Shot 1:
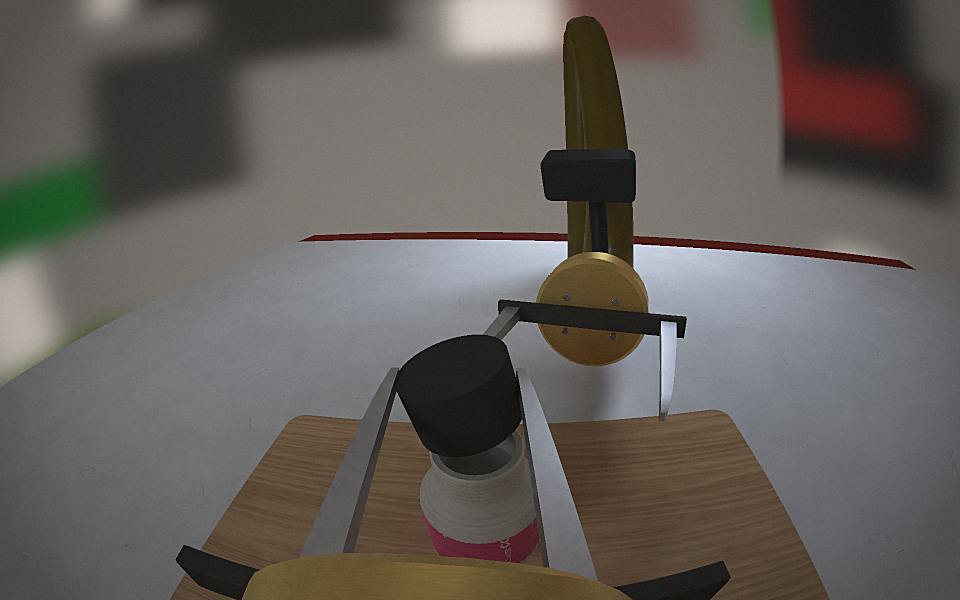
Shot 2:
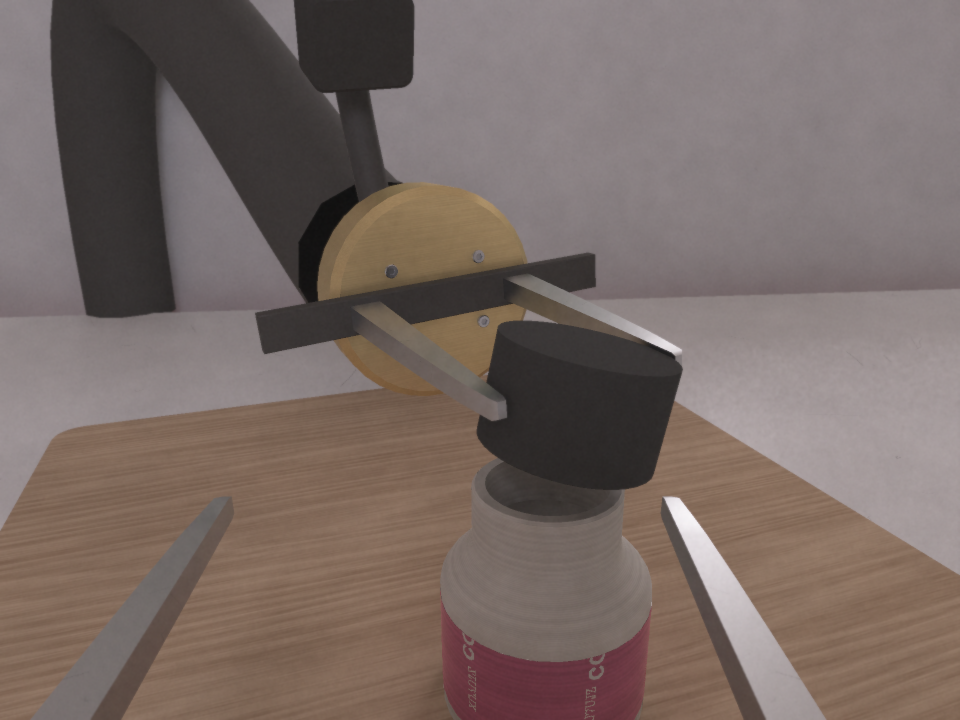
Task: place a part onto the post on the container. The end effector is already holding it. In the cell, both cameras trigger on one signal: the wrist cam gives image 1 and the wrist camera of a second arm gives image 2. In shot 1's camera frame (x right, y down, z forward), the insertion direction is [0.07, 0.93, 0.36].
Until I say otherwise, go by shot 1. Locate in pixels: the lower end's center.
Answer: (470, 418)

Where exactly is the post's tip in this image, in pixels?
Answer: (476, 446)

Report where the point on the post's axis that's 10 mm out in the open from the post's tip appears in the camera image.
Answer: (474, 429)

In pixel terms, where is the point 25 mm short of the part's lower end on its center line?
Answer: (452, 370)

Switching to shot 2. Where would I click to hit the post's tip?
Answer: (547, 482)

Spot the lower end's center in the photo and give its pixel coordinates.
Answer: (564, 448)

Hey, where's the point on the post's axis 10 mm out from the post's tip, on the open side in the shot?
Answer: (548, 448)

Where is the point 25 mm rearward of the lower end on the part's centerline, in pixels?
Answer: (586, 355)

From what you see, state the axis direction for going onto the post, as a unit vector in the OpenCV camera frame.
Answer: [0.01, 0.95, 0.32]

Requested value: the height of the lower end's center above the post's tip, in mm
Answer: 12.0 mm

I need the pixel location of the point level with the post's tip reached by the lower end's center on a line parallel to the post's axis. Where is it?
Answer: (562, 490)

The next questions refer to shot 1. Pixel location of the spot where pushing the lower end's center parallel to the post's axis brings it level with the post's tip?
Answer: (472, 438)

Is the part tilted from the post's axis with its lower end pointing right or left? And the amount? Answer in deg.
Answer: Right, 12.2 deg

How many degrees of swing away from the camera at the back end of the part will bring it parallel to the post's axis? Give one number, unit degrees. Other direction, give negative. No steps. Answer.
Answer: -1.9

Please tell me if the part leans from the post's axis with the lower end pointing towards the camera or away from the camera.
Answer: Towards

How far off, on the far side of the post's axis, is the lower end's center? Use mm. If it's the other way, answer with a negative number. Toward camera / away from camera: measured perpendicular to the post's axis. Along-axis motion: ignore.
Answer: 5.2

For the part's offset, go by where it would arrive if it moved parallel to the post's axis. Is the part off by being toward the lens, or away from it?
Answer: Away from the lens, 5.2 mm.
